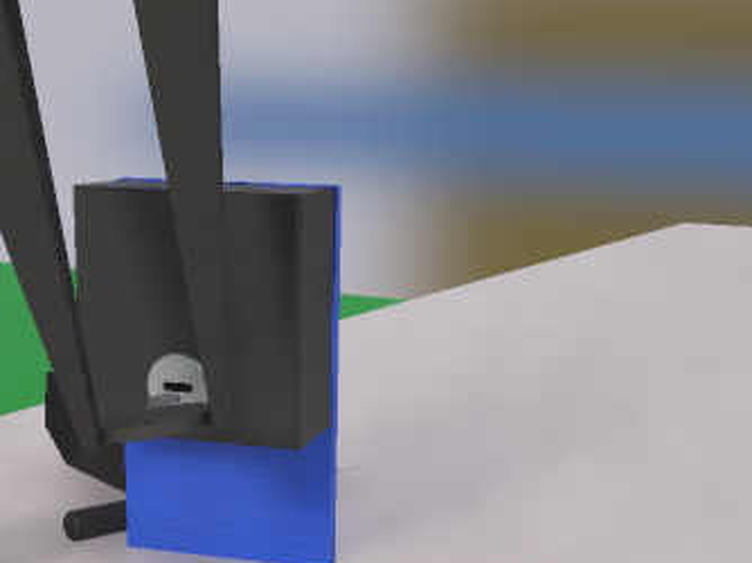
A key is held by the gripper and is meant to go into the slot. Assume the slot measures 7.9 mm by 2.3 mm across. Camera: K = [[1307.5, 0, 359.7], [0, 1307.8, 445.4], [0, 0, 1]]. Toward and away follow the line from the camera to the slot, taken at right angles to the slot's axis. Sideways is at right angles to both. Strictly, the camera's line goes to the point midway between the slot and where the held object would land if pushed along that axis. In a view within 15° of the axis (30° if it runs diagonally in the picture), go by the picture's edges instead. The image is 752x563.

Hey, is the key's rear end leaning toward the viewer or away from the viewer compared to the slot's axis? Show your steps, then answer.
Tip at (166, 397)
50 mm back along its center line: (154, 431)
If it were straight, that would be at (71, 445)
The difference has a component of 72.3 px toward the viewer
At about 4.24 px/mm, that's 72.3 / 4.24 = 17.1 mm
Its rear end leans asin(17.1 / 50) = 20° that way, so its tip points away from the viewer
Answer: Toward
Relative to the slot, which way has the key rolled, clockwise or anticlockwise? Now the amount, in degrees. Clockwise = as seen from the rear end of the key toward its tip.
Anticlockwise, 11°
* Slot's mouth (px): (177, 387)
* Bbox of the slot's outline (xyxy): [163, 381, 192, 393]
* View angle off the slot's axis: 26°
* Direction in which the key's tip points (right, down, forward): [-0.09, -0.18, 0.98]
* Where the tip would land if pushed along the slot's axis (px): (180, 389)
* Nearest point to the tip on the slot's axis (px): (163, 394)
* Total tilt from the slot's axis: 21°
